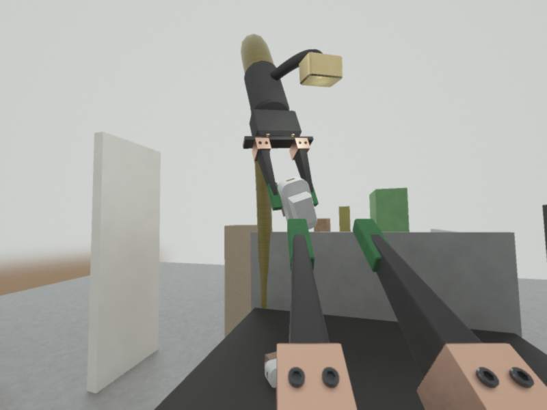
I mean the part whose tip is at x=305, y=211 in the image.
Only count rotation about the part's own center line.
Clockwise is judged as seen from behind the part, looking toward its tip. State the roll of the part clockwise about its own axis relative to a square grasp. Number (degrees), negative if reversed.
16
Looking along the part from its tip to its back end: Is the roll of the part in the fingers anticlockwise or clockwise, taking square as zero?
Anticlockwise
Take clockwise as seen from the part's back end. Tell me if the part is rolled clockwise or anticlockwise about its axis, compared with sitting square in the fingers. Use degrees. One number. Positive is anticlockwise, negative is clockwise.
-16
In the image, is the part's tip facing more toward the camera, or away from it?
Toward
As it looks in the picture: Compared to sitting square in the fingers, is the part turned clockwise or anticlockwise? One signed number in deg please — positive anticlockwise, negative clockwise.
16
